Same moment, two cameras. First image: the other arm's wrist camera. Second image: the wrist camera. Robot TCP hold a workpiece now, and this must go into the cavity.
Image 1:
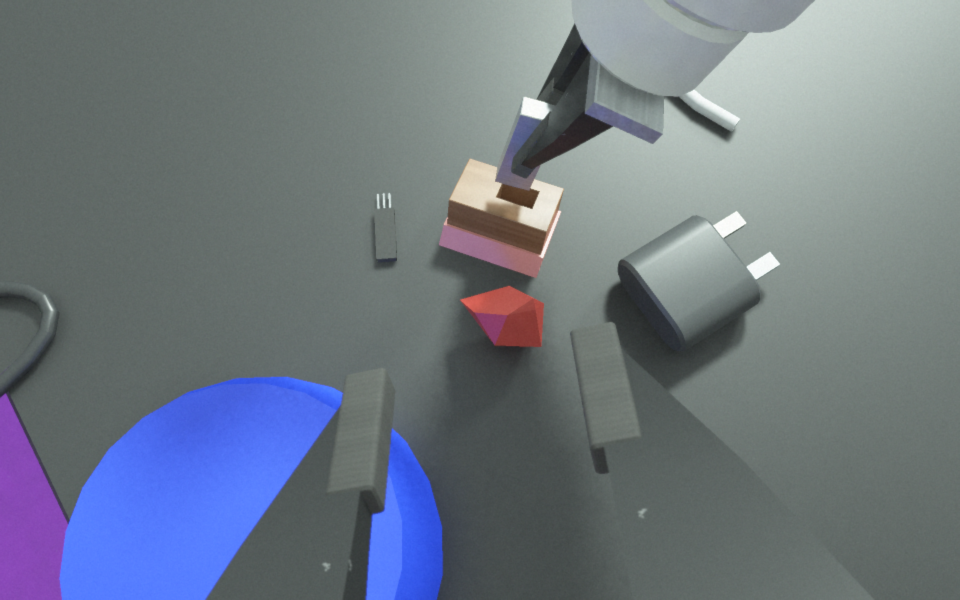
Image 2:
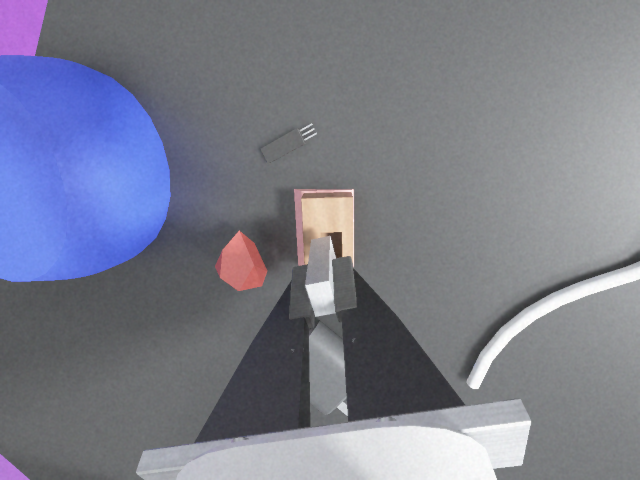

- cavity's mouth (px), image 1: (517, 194)
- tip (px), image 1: (513, 178)
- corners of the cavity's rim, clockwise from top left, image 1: (503, 179), (540, 191), (532, 209), (495, 197)
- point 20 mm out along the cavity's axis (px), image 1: (524, 161)
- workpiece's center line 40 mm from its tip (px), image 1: (541, 110)
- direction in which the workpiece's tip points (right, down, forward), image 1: [-0.21, 0.49, 0.85]
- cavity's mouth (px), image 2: (331, 247)
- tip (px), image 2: (324, 250)
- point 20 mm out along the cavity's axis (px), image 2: (331, 261)
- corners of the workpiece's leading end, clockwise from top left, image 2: (311, 239), (330, 235), (337, 262), (318, 265)
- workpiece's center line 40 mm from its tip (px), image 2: (321, 299)
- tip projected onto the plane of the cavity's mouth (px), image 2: (324, 243)
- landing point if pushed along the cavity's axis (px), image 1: (509, 197)

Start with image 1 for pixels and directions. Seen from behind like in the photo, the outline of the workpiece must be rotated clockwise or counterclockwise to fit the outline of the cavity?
clockwise

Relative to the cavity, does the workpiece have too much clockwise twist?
No.

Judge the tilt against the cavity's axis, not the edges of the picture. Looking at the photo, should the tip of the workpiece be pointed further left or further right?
It should be pointed further right.

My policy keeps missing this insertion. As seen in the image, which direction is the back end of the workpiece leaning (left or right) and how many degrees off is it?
Right, 8 degrees

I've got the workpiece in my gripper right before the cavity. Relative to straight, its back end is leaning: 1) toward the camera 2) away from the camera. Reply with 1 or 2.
1

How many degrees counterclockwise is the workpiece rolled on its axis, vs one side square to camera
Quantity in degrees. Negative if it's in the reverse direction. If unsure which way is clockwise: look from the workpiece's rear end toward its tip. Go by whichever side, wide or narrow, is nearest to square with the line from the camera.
10

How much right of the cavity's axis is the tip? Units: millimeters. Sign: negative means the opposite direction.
-3.1

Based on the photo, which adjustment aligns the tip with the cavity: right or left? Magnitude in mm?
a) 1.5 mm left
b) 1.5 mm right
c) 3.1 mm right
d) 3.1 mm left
c

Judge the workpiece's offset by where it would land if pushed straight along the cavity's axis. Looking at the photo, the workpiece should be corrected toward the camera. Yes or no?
No

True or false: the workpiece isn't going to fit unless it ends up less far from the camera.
False
